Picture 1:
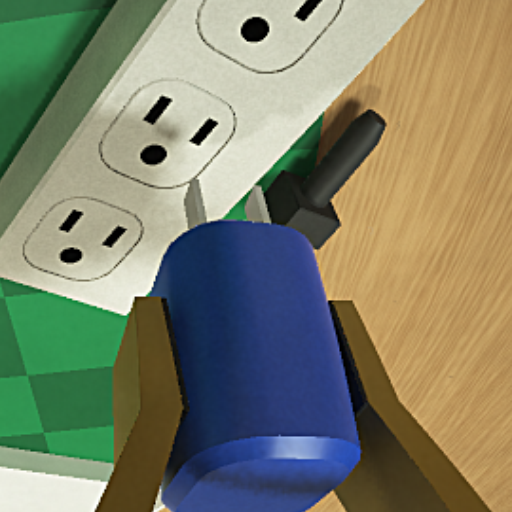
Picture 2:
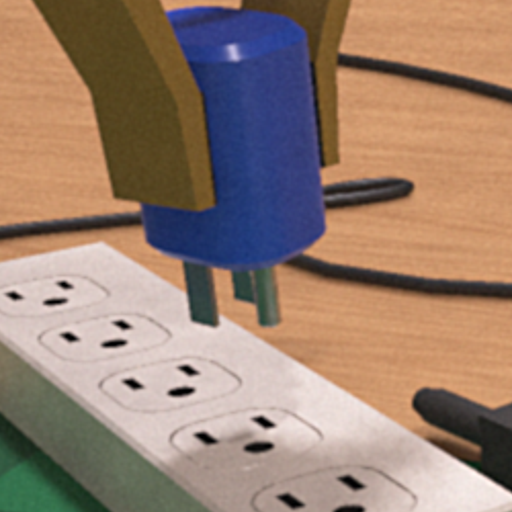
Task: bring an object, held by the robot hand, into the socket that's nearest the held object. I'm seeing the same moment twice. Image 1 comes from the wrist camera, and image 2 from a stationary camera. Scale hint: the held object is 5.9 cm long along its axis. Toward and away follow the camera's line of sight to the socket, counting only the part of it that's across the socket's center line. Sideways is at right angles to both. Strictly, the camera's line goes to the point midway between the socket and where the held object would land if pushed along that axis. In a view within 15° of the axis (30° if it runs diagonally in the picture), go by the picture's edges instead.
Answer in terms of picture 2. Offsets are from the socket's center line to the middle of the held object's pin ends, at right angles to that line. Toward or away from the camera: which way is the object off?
Away from the camera
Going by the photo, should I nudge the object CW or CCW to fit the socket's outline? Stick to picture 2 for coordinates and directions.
Nudge it 23° CW.
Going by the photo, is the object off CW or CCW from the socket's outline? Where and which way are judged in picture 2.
It's off 23° CCW.
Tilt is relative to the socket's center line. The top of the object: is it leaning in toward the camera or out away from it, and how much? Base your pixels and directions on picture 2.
In toward the camera, 4 degrees
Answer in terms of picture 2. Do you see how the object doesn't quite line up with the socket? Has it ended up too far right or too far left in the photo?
It's ended up too far right.
